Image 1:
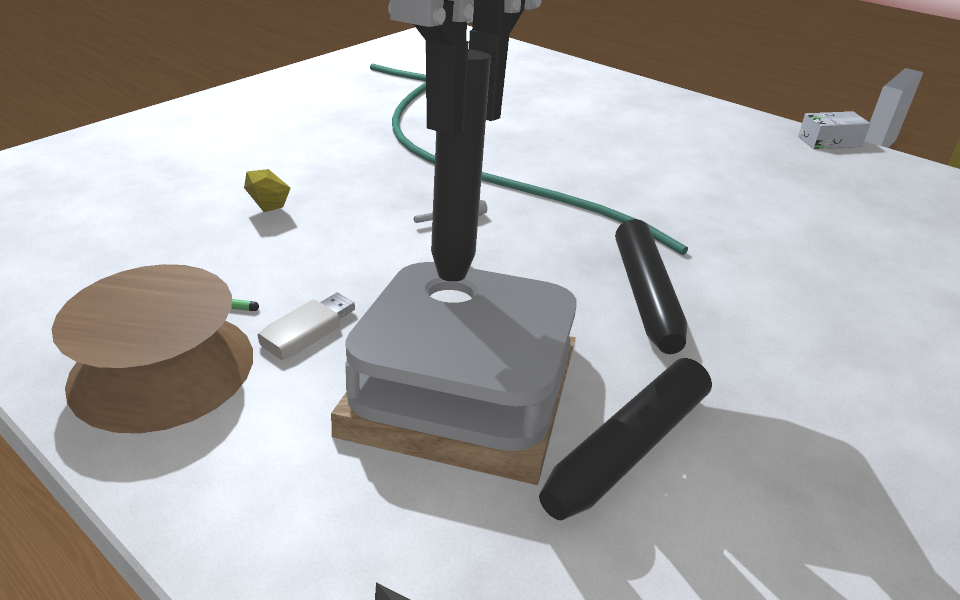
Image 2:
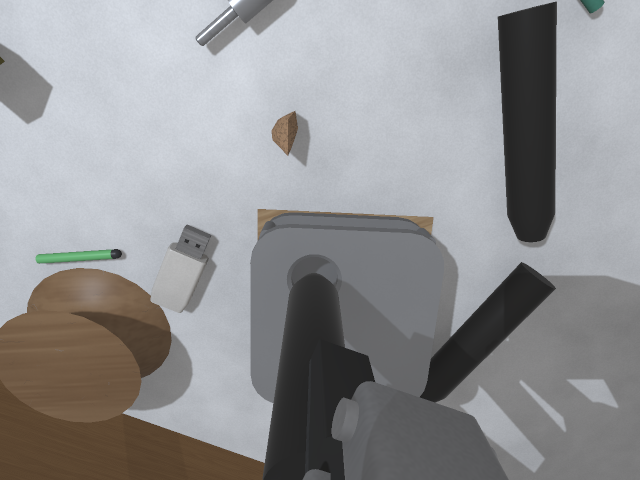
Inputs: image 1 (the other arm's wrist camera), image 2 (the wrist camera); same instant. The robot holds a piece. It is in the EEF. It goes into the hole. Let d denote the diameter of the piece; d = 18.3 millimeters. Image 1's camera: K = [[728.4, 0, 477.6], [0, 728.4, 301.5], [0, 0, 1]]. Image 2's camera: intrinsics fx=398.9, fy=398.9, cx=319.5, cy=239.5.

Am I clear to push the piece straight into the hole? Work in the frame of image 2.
Yes. It's lined up and straight, so push it straight in.

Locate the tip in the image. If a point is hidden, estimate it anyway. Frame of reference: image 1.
(451, 275)

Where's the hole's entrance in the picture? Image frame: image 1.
(451, 289)

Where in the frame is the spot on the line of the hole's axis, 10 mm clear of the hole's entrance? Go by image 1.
(452, 268)

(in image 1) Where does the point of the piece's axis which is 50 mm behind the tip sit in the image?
(458, 159)

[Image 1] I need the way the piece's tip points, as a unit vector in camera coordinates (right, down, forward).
[-0.07, 0.86, 0.50]

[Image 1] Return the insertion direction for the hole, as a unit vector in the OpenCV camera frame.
[-0.06, 0.87, 0.50]

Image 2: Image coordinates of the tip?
(313, 286)

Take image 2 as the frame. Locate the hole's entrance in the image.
(314, 280)

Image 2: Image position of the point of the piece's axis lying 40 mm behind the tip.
(313, 342)

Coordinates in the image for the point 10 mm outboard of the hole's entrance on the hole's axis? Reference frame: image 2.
(314, 290)

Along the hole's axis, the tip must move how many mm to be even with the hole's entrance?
6.7 mm

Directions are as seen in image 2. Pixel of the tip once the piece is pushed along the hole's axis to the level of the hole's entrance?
(314, 279)

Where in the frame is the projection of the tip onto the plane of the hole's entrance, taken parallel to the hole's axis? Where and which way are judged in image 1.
(451, 289)
